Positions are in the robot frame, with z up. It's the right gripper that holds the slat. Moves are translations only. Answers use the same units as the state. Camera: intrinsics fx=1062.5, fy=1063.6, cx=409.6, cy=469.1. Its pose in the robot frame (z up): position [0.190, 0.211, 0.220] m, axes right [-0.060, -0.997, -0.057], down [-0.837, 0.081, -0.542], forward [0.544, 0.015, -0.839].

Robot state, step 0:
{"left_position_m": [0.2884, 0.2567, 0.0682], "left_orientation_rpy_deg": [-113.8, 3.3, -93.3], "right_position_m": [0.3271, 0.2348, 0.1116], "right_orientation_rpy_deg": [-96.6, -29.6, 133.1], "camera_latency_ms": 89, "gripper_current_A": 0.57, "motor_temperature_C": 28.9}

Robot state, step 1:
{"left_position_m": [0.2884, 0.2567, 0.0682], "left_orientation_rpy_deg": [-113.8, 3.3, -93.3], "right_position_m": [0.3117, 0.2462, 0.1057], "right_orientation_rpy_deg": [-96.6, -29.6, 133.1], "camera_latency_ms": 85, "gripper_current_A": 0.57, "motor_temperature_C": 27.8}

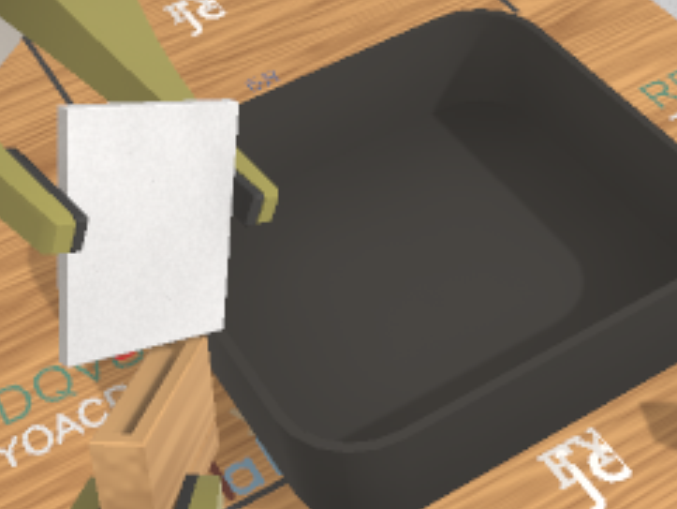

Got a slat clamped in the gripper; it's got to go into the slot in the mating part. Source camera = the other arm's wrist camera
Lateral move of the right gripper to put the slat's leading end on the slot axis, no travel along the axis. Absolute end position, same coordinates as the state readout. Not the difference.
[0.3066, 0.2447, 0.1079]
